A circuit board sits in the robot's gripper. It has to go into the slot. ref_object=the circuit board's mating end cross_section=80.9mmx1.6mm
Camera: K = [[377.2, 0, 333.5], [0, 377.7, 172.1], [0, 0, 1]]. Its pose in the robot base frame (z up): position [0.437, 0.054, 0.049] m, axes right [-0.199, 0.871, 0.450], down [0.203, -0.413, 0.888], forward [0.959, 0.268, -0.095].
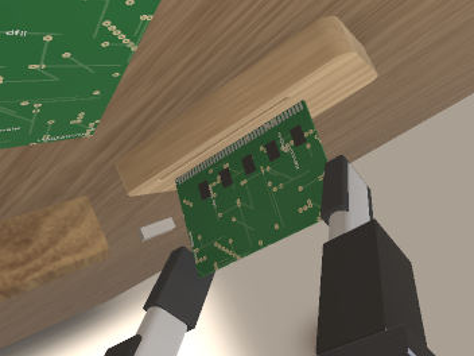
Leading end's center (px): [234, 142]
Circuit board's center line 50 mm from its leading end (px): [265, 243]
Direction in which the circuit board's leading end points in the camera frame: [-0.34, -0.89, 0.29]
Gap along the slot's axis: 4.3 mm
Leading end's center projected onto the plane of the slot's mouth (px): [230, 134]
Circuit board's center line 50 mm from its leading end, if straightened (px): [281, 238]
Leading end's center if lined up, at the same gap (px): [223, 150]
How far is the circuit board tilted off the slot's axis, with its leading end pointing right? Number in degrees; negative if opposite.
8
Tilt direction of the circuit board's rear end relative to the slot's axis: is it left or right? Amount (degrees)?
Left, 8°
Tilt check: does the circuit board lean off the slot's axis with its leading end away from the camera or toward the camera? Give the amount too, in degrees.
Away, 10°
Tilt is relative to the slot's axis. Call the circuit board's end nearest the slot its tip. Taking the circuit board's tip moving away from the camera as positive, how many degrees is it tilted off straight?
10°
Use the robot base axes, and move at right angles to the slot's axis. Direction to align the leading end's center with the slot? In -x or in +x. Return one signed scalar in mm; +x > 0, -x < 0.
3.8
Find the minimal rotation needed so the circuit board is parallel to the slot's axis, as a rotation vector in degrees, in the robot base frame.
[-8, 9, 0]
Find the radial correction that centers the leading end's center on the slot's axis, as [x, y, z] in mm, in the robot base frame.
[3.8, -6.2, 0.0]
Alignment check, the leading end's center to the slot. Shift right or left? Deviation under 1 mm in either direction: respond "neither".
Left
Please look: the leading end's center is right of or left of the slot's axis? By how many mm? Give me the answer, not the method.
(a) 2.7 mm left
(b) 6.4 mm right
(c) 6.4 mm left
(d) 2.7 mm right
b
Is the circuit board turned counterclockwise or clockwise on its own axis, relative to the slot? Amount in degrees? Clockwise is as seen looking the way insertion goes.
Counterclockwise, 2°
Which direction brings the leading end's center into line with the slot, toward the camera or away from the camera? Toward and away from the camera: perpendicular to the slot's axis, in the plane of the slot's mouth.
Away
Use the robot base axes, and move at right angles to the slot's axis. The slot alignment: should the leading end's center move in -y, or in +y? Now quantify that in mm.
-y, 6.2 mm
